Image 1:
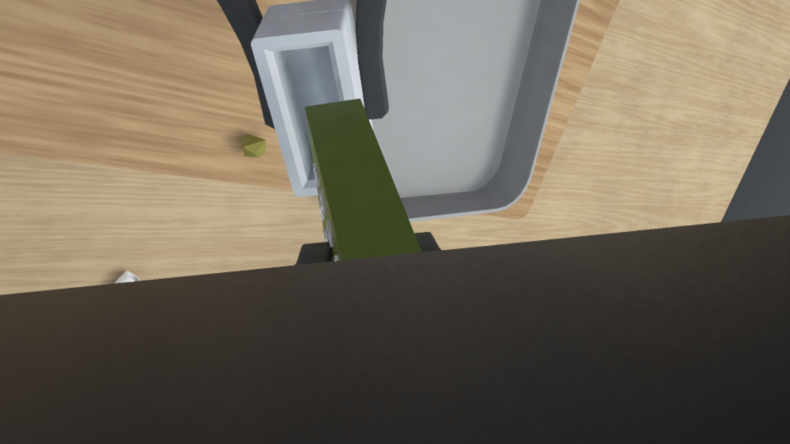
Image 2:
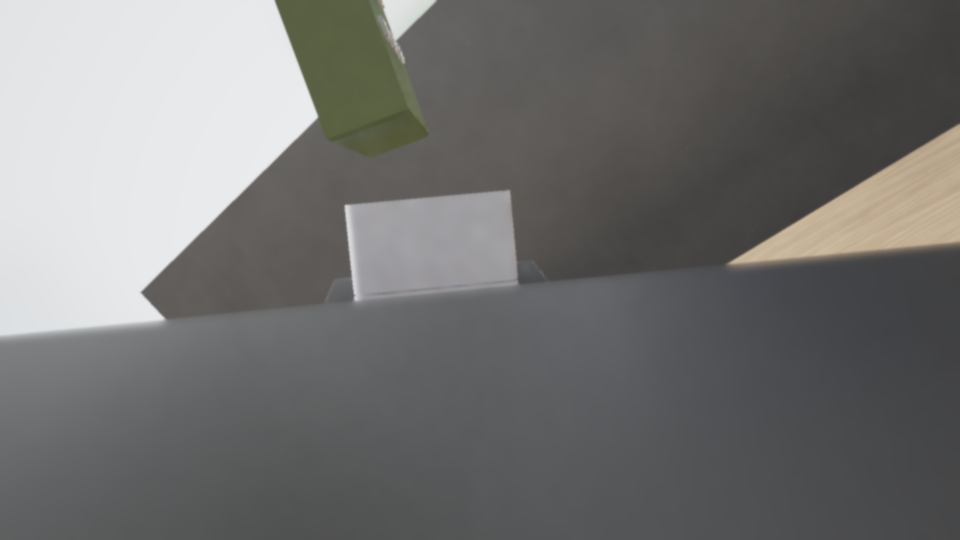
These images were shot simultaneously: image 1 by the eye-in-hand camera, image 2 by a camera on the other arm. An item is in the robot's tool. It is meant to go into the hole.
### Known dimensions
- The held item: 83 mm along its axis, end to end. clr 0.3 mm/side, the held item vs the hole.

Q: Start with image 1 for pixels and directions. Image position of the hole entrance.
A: [316, 121]
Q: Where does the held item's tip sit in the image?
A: [340, 169]
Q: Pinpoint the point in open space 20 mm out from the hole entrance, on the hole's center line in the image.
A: [306, 159]
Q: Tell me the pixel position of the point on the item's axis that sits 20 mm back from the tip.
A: [352, 210]
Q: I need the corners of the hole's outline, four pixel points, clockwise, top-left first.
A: [271, 54], [327, 48], [354, 179], [306, 183]
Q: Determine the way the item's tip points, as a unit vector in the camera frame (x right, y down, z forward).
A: [-0.22, -0.60, 0.77]
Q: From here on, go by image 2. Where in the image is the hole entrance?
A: [428, 203]
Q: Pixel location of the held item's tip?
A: [386, 139]
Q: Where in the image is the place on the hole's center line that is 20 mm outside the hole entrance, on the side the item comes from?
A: [418, 94]
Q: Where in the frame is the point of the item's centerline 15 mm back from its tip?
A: [358, 65]
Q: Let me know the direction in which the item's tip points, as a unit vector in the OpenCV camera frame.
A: [0.34, 0.94, 0.07]
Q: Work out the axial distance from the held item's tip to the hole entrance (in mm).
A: 13.4 mm
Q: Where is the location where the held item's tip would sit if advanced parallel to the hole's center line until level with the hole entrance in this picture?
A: [392, 207]
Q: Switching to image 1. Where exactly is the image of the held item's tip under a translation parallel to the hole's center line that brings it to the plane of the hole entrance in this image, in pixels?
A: [344, 143]
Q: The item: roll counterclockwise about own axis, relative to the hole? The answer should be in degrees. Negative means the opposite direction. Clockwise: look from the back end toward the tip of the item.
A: -4.7
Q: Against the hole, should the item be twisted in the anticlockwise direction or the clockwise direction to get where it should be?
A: anticlockwise
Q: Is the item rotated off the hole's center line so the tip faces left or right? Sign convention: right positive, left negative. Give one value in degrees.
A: -13.8
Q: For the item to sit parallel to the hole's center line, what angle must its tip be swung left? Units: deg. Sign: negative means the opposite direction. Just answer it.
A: -13.8
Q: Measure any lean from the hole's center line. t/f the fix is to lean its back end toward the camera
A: false
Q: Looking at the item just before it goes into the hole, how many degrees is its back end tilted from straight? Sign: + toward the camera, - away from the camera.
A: +5.3°
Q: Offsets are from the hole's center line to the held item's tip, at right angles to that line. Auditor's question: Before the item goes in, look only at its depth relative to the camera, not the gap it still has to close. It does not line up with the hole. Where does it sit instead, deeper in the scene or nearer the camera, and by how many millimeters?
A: Deeper in the scene, 5.5 mm
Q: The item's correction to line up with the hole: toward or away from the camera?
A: Toward
